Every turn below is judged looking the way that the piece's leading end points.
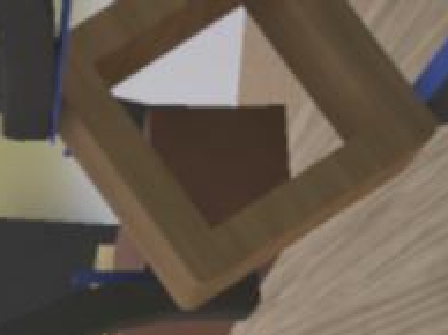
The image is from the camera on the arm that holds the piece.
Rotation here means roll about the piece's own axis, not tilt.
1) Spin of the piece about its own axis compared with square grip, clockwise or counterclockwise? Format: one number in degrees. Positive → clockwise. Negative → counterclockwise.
-32
